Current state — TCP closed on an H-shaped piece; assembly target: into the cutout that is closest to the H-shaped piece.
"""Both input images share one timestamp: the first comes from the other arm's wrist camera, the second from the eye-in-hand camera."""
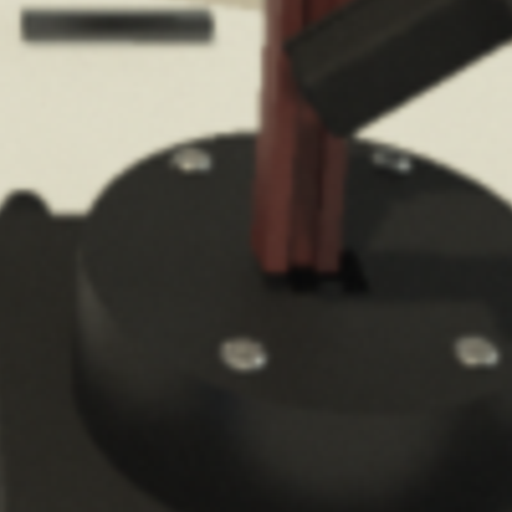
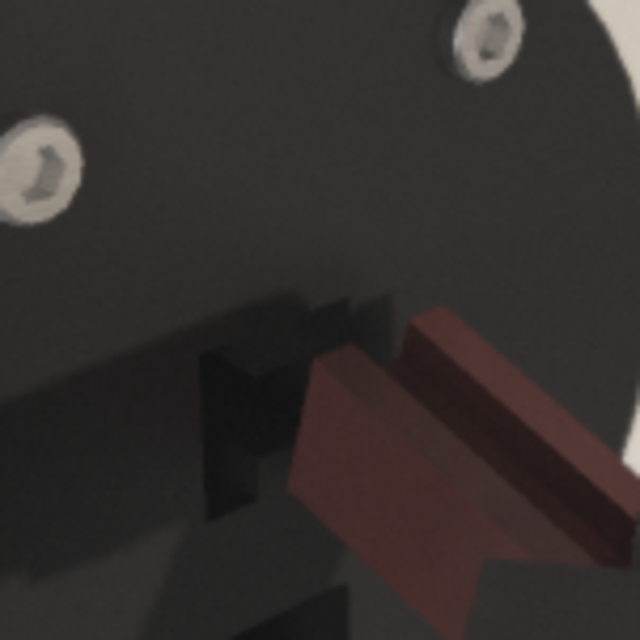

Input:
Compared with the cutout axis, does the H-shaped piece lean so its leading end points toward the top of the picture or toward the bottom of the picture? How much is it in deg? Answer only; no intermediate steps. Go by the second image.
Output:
11° up
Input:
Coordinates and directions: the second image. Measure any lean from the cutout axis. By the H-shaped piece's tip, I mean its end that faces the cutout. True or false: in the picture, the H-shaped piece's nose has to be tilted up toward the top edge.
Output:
False
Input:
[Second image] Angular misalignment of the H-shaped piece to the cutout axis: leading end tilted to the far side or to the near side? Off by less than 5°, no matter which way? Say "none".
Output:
near side
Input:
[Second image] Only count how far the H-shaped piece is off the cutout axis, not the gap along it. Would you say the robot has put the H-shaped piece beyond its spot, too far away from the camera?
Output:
Yes
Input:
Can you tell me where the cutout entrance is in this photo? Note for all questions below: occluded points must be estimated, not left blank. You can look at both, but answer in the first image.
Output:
(324, 271)
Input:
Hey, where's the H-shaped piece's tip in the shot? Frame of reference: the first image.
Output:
(293, 257)
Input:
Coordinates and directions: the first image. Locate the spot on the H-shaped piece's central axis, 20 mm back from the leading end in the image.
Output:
(300, 145)
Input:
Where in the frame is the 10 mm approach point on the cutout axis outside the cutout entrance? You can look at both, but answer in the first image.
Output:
(331, 222)
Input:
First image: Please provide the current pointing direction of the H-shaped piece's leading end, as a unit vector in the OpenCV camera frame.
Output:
[-0.04, 0.97, 0.22]
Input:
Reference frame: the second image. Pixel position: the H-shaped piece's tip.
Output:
(365, 396)
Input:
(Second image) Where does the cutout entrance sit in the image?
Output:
(278, 409)
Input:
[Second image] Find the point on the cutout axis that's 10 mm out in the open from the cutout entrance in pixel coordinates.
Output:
(371, 464)
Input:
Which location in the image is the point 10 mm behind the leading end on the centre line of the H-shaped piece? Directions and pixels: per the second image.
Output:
(456, 479)
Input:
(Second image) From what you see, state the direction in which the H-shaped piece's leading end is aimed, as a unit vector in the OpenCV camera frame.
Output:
[-0.70, -0.61, 0.38]
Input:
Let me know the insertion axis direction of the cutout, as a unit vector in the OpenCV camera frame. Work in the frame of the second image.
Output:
[-0.74, -0.41, 0.53]
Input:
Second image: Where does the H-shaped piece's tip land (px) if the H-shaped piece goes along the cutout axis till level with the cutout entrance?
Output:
(338, 381)
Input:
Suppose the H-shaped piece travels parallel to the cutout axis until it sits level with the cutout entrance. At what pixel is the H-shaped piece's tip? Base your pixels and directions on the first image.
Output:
(291, 272)
